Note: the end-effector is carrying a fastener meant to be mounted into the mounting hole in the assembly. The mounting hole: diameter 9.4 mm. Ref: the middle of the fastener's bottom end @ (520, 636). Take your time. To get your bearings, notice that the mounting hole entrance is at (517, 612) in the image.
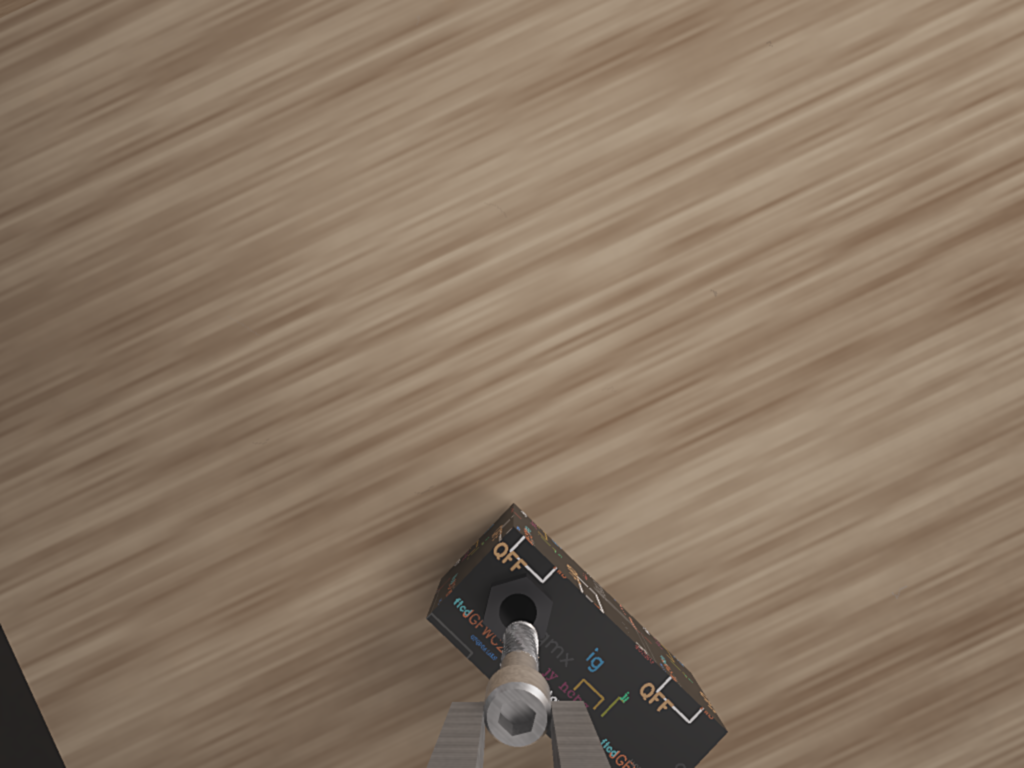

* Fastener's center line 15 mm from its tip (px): (518, 678)
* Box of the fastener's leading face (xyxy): [504, 620, 537, 652]
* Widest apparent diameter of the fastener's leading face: 34 px
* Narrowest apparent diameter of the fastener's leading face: 32 px
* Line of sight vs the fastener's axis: 30°
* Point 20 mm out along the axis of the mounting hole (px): (518, 654)
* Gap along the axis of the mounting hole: 9.4 mm
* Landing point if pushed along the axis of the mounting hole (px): (520, 618)
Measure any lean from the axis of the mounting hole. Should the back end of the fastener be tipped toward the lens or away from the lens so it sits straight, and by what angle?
Toward the lens, 4°
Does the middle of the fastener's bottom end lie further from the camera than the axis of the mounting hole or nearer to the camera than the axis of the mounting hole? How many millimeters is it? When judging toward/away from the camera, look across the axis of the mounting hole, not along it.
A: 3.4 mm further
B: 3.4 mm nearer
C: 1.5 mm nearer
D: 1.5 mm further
D
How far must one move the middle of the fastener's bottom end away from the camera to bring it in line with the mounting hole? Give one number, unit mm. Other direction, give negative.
-1.5
